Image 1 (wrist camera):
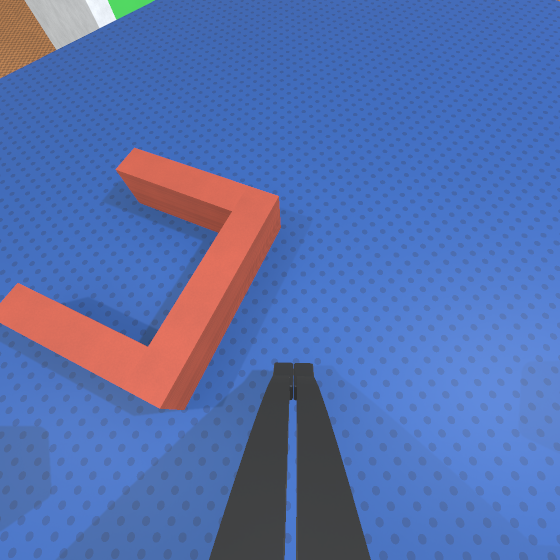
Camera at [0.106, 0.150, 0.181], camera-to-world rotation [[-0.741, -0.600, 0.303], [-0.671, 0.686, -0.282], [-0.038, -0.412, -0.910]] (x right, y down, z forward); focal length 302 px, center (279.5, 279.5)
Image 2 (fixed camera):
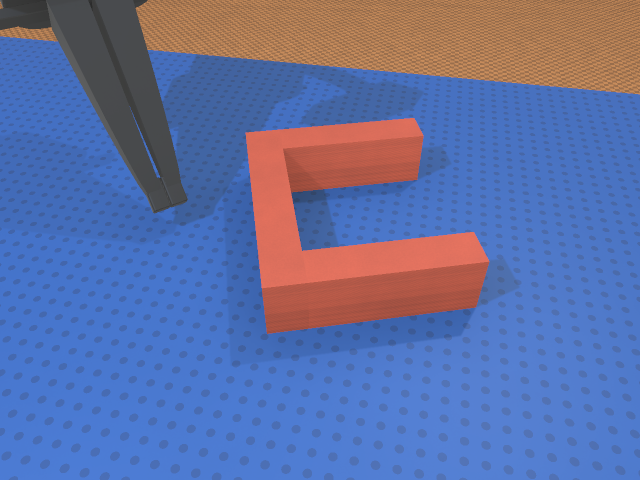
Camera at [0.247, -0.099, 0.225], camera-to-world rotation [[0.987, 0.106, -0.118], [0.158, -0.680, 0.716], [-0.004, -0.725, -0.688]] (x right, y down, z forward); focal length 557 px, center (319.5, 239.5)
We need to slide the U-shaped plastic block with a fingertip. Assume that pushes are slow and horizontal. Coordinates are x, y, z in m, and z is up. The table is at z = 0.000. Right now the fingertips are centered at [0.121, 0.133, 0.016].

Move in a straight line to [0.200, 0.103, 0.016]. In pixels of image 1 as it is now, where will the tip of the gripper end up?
[230, 247]

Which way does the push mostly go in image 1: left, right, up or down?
up

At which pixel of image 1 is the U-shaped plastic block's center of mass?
[173, 272]

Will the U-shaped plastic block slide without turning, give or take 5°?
No.

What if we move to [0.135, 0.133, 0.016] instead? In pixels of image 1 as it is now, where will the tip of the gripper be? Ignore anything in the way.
[274, 352]

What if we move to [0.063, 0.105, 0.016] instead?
[418, 406]

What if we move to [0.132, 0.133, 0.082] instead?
[270, 319]

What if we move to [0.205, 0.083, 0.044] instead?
[241, 195]
